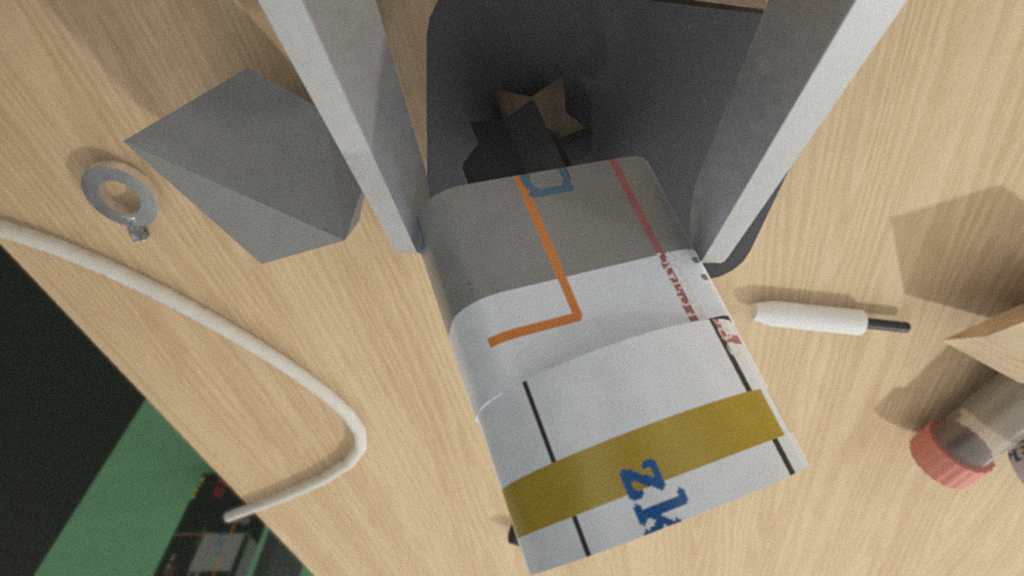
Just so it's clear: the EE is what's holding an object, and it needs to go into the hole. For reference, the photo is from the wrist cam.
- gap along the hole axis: 7 mm
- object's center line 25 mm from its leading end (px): [541, 218]
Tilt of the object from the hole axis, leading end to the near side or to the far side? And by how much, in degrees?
22.8° to the near side
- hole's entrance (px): [537, 126]
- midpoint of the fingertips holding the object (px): [557, 233]
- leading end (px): [506, 137]
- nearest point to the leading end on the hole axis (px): [536, 139]
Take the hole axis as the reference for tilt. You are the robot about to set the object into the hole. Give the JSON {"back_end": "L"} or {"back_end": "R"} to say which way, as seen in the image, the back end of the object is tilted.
{"back_end": "R"}
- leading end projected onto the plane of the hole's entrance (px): [508, 124]
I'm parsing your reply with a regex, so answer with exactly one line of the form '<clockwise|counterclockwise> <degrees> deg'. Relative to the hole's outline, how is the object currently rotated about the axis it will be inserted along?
clockwise 2.6 deg
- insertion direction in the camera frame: [0.06, -0.67, 0.74]
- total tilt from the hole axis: 32.8°
